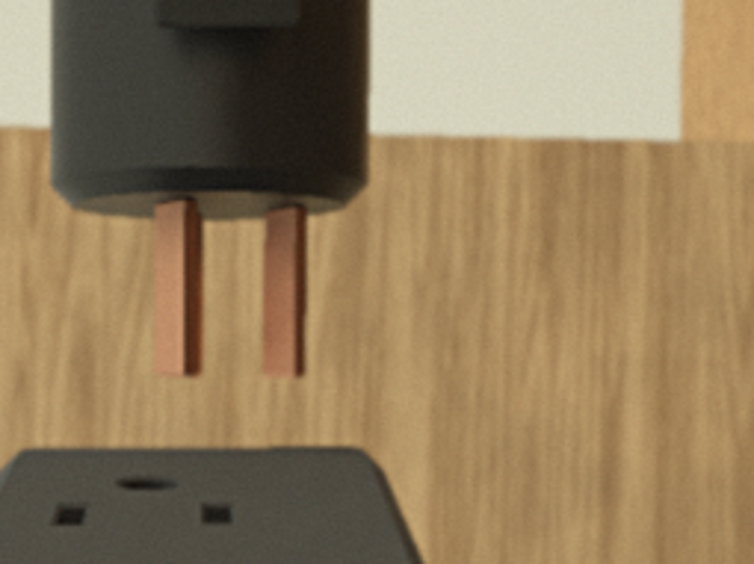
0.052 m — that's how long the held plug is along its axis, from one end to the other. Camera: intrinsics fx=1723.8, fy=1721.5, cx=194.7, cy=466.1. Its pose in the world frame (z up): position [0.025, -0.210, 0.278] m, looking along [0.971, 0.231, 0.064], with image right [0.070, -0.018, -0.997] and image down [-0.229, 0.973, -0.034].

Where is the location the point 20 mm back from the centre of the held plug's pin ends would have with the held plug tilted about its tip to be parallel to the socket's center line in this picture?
(205, 184)

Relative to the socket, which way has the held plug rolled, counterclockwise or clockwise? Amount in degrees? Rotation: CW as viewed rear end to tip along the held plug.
28 deg counterclockwise

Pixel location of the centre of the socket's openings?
(146, 498)

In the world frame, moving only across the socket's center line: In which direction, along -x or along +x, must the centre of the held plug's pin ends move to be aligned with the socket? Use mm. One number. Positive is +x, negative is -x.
-29.1

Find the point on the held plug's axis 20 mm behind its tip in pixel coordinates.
(208, 185)

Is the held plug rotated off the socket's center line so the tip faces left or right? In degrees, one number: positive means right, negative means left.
-1

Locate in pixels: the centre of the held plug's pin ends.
(206, 377)

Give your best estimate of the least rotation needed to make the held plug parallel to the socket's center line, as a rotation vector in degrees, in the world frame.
[0, 0, -11]

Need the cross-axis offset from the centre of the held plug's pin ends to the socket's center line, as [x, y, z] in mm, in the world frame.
[-29.1, 0.1, 3.5]

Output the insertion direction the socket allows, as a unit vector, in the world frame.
[0.00, 1.00, -0.02]

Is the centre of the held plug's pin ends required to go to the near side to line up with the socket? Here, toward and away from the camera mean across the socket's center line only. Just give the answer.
yes

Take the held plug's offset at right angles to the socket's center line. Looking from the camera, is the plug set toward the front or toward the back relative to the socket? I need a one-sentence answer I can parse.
It is set toward the back.

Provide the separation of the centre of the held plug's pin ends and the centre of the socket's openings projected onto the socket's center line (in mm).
5.7

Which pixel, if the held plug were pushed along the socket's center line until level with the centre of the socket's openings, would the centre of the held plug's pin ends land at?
(206, 430)

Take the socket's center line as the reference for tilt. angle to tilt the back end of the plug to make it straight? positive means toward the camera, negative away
+11°

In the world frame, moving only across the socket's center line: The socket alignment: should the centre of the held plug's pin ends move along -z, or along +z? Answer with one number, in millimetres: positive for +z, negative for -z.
3.5

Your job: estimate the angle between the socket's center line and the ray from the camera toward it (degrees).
76
